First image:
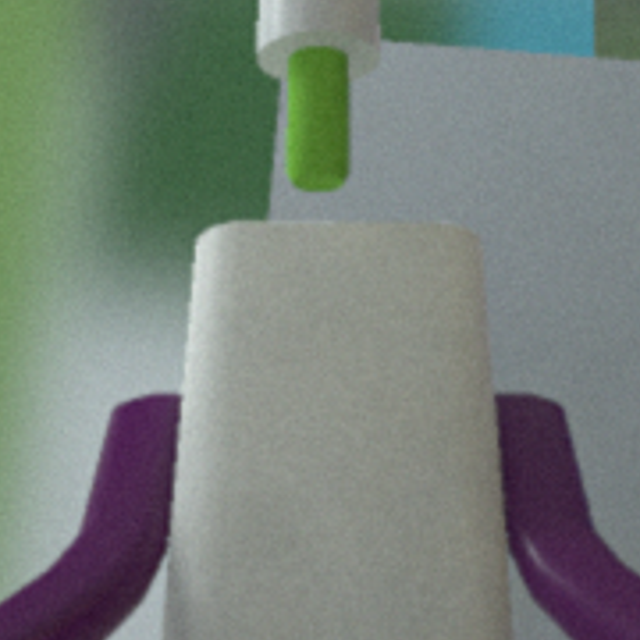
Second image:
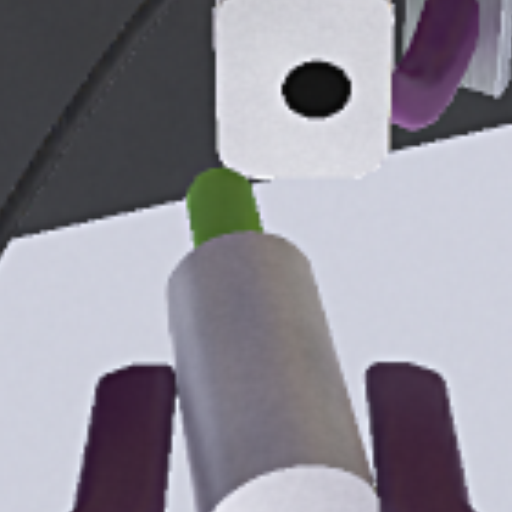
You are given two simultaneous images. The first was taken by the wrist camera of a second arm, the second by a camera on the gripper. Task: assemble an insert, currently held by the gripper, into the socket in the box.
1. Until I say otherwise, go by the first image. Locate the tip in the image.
(318, 183)
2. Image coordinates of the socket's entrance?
(333, 265)
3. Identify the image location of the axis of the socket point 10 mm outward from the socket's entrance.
(333, 181)
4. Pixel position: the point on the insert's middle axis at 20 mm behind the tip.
(319, 35)
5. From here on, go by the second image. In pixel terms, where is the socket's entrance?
(316, 90)
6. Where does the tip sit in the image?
(218, 189)
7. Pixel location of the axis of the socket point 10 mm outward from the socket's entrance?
(319, 138)
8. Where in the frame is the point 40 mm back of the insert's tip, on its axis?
(280, 480)
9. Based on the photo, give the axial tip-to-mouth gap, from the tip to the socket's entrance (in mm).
17 mm
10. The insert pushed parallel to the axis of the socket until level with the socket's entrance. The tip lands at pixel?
(222, 103)
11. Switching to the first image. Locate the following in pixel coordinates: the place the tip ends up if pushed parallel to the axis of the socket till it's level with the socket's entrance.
(315, 316)
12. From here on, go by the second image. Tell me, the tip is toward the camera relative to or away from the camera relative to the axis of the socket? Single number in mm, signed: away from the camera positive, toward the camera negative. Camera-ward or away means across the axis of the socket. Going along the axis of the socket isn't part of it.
2
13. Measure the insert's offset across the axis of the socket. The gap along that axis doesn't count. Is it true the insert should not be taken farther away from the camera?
Yes
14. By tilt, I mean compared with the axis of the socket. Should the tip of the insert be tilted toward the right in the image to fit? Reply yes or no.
yes
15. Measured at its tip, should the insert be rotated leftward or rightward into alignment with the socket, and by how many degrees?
Rightward, 10°
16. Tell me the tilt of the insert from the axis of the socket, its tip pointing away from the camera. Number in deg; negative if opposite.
0
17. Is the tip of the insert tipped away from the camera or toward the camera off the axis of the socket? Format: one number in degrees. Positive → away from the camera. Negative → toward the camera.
0
